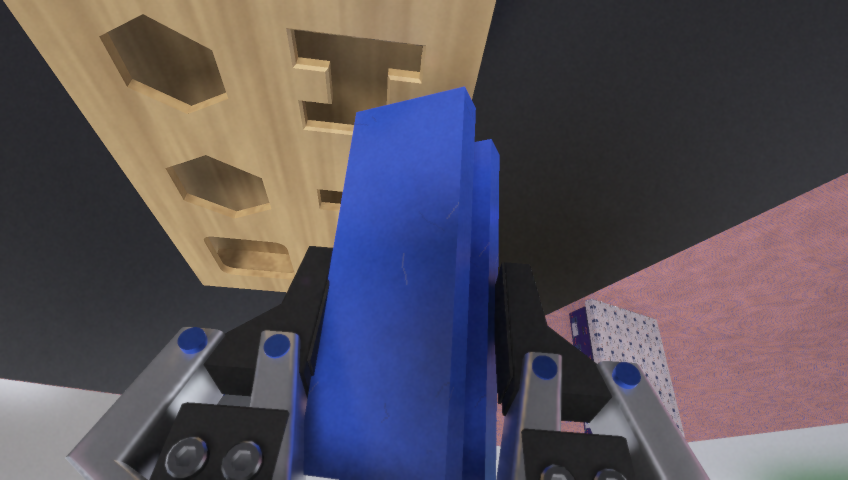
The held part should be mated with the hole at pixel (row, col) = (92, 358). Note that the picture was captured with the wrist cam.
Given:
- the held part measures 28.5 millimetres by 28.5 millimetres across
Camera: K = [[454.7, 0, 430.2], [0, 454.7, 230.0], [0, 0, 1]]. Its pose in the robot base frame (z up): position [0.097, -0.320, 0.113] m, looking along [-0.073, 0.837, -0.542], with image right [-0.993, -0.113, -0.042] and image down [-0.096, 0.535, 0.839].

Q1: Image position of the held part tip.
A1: (431,134)
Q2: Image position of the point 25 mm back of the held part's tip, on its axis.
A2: (424,220)
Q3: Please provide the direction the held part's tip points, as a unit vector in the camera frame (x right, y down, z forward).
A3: [0.07, -0.91, 0.41]
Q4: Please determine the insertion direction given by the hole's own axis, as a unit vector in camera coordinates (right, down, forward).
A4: [0.04, -0.84, 0.54]
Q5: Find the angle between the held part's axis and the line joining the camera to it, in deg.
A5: 54
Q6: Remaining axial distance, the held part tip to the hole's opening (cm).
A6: 0.58 cm
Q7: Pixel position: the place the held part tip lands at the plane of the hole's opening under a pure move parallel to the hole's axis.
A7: (432,119)
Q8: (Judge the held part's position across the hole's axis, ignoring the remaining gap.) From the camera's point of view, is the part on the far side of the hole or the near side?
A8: The far side
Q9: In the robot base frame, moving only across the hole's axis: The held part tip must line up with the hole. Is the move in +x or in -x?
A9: +x
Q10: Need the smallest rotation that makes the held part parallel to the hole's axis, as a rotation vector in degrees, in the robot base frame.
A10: [9, -1, 0]
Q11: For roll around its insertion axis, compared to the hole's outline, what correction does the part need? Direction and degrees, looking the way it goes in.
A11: Clockwise 29°
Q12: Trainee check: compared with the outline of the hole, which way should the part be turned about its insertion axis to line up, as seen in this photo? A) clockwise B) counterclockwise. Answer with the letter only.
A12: A
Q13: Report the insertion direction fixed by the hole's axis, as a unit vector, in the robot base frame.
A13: [0.00, 0.00, -1.00]
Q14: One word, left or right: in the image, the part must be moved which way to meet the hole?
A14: left
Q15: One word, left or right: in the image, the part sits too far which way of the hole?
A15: right
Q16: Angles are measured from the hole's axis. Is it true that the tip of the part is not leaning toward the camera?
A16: No
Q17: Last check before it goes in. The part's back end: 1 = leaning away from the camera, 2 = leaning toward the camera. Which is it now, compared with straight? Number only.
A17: 1
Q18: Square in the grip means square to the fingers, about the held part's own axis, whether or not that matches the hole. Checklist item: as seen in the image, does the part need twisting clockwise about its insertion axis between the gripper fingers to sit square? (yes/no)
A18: Yes
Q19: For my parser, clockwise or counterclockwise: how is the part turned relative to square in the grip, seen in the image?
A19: counterclockwise
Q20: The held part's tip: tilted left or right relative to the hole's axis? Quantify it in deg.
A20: 0°
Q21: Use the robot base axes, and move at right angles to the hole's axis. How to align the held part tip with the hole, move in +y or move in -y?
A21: -y
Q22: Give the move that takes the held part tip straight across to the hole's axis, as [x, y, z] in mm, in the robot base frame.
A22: [19.7, -6.2, 0.0]
